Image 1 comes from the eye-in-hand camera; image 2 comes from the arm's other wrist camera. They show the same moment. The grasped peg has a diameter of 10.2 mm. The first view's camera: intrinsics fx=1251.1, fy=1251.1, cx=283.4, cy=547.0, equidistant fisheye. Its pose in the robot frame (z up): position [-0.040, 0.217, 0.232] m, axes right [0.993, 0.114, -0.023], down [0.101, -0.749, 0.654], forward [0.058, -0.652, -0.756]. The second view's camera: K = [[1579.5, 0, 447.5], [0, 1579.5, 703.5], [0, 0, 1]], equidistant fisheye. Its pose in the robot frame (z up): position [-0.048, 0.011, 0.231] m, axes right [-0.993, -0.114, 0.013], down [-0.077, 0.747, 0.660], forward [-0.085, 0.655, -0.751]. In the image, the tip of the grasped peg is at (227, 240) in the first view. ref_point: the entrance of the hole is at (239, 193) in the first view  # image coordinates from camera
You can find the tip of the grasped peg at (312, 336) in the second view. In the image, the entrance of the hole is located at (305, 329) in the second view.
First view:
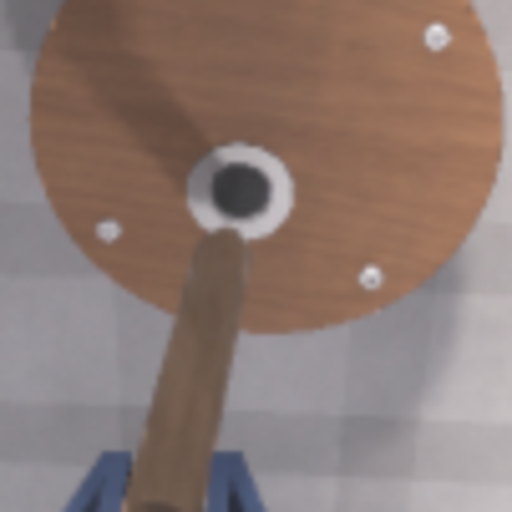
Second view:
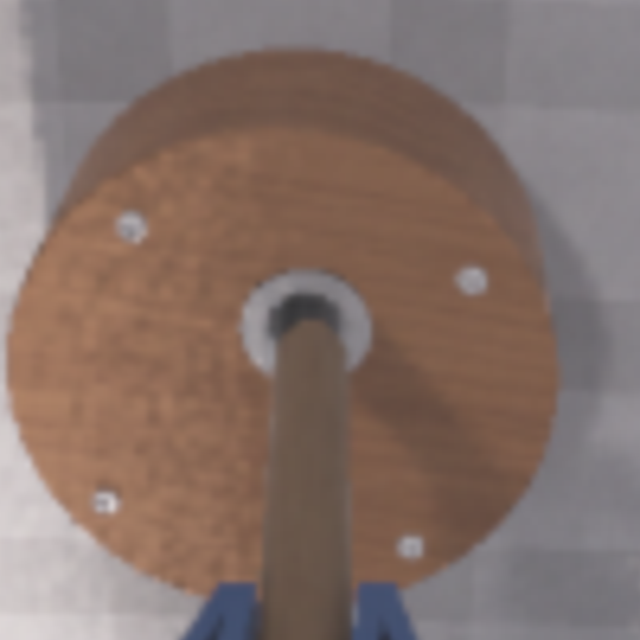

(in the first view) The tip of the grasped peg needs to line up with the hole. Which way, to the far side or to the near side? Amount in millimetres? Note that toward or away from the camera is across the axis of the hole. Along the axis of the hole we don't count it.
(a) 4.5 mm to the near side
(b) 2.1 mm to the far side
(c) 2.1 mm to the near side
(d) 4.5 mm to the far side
a

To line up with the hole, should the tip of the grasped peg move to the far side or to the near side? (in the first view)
Near side

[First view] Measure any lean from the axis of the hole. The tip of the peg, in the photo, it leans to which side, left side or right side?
right

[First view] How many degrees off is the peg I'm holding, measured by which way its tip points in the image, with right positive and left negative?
3°

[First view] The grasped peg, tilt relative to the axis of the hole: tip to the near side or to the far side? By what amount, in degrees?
0°

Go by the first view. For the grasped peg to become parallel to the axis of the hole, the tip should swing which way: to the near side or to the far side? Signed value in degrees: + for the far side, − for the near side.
0

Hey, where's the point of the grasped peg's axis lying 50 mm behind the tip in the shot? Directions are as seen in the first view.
(189, 396)

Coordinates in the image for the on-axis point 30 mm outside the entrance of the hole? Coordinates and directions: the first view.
(229, 271)

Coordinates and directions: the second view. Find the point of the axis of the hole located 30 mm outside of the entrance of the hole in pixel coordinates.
(291, 435)

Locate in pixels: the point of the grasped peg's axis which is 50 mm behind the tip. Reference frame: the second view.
(306, 545)

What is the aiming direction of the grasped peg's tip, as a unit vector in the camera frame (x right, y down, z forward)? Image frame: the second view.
[-0.06, -0.67, 0.74]

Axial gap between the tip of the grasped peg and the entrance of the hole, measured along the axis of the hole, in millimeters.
10.5 mm

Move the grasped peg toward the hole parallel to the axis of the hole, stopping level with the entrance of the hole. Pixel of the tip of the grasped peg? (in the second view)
(316, 303)

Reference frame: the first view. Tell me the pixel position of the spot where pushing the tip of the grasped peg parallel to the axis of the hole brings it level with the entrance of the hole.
(230, 214)

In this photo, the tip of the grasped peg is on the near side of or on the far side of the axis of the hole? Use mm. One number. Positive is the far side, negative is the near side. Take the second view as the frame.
-4.5

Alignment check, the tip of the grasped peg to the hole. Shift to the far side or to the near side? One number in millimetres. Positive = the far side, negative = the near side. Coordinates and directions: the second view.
+4.5
